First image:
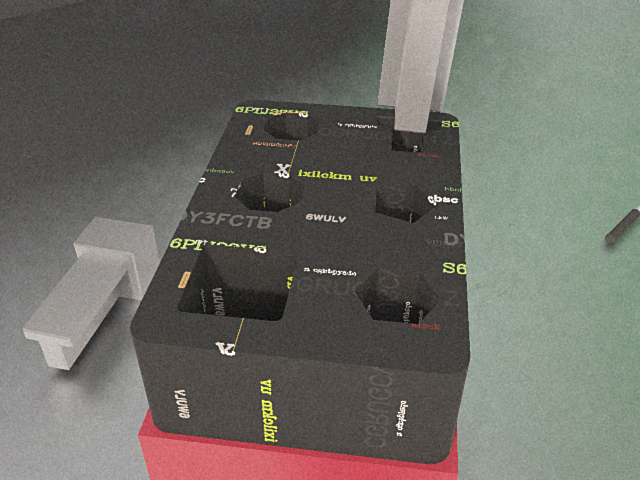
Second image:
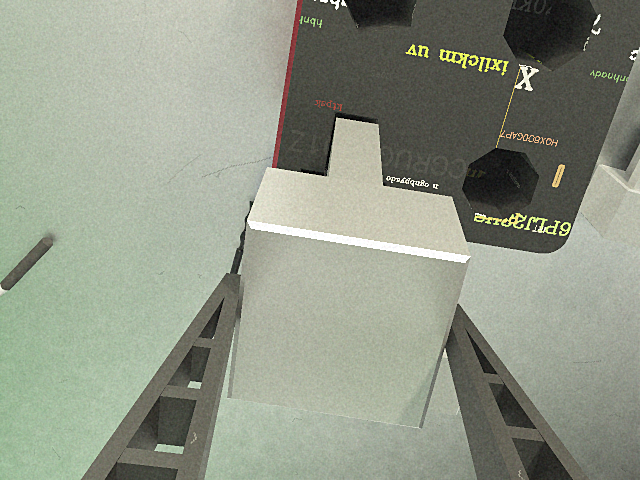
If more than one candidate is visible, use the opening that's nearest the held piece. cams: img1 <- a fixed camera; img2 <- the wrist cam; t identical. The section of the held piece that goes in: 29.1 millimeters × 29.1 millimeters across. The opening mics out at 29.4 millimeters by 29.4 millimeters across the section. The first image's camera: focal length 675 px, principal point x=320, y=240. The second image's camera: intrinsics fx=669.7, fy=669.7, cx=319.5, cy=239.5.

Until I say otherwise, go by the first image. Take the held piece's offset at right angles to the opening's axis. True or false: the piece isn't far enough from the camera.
True
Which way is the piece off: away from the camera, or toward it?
toward
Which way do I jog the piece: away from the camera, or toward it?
away
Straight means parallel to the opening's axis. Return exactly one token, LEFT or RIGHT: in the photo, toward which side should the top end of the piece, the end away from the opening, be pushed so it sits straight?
LEFT
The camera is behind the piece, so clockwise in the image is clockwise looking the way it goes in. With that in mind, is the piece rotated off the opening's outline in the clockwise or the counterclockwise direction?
It's rotated off in the counterclockwise direction.
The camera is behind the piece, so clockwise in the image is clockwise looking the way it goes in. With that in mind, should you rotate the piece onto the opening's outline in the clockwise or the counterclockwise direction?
Rotate it in the clockwise direction.
